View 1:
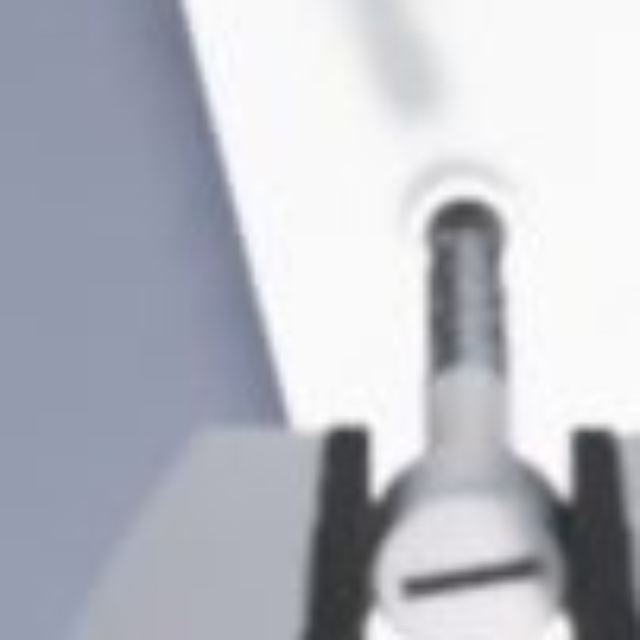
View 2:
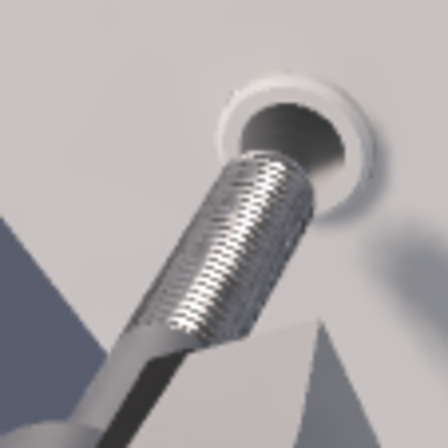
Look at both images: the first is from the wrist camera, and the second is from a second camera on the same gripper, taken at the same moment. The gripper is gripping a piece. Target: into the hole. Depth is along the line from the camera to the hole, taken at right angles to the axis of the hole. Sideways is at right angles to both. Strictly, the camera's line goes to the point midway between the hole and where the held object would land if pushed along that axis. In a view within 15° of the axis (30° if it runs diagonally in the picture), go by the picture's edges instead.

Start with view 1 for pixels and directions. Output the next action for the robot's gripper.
It's lined up and straight, so push it straight in.
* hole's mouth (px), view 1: (465, 236)
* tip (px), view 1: (466, 267)
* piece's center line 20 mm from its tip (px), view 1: (468, 418)
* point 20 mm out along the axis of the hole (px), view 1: (469, 377)
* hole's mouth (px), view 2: (292, 151)
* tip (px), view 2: (268, 193)
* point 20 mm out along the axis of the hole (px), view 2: (185, 332)
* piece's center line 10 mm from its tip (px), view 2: (216, 283)
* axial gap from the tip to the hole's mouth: 5.0 mm
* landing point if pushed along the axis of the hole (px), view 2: (292, 151)
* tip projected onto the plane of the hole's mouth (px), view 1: (465, 236)
